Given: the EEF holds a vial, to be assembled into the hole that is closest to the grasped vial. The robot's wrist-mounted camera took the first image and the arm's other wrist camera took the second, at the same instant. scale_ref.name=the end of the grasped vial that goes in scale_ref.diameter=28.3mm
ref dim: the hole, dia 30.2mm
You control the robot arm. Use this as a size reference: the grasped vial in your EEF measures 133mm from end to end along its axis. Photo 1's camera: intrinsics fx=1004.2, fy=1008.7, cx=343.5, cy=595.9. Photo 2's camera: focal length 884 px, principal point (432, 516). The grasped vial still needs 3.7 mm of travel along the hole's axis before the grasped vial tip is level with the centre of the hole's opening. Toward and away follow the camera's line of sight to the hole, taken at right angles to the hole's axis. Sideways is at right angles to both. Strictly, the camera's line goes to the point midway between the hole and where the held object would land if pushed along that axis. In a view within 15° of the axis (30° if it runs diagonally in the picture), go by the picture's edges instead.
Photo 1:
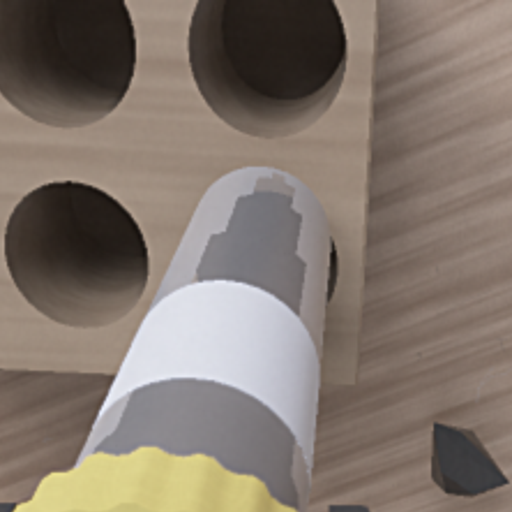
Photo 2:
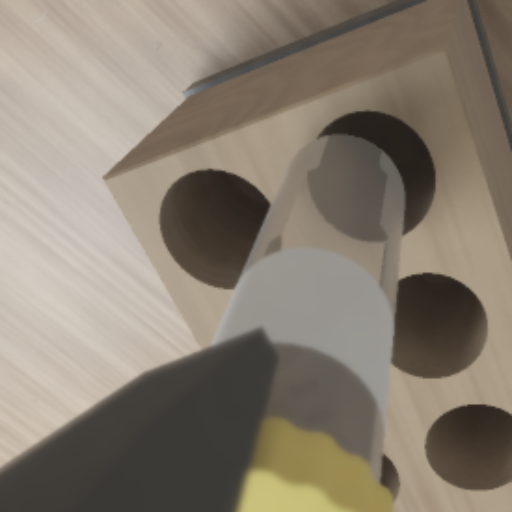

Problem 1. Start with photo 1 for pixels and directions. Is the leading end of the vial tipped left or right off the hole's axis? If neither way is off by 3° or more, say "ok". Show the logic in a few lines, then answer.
Leading end at (262, 238)
50 mm back along its center line: (236, 333)
If it were straight, that would be at (239, 313)
The difference has a component of 3.9 px left
At about 6.12 px/mm, that's 3.9 / 6.12 = 0.6 mm
Its tail end leans asin(0.6 / 50) = 1° that way, so its leading end points right
Answer: ok
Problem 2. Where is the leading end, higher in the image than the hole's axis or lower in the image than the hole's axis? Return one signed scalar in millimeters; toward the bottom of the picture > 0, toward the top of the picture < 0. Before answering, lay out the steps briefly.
Leading end at (262, 238), hole at (266, 266)
Gap along the axis ≈ 3.7 mm
Pushed straight in, it lands at (263, 234)
Its miss has a component of 32.6 px toward the top of the picture
Scale that way ≈ 4.93 px/mm
Offset = 32.6 / 4.93 = 6.6 mm
Answer: -6.6
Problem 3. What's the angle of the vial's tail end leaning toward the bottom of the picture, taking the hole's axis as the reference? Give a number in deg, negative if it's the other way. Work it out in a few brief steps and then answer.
Leading end at (262, 238)
50 mm back along its center line: (236, 333)
If it were straight, that would be at (239, 313)
The difference has a component of 19.7 px toward the bottom of the picture
At about 6.08 px/mm, that's 19.7 / 6.08 = 3.2 mm
Its tail end leans asin(3.2 / 50) = 4° that way, so its leading end points toward the top of the picture
Answer: 4
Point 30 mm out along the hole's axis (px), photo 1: (255, 310)
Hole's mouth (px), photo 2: (371, 179)
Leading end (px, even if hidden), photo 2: (344, 197)
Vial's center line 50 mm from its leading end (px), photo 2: (321, 288)
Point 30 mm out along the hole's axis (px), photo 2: (352, 228)
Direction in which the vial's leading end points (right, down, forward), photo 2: [0.01, -0.63, 0.78]
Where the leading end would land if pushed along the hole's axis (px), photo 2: (346, 191)
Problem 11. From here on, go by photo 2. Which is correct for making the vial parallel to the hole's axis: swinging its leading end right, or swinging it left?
Right
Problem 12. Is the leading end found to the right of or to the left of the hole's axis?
Left
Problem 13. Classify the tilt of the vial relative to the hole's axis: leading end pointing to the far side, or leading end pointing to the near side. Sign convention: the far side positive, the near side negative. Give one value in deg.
2
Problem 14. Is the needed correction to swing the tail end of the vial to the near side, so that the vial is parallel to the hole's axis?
No
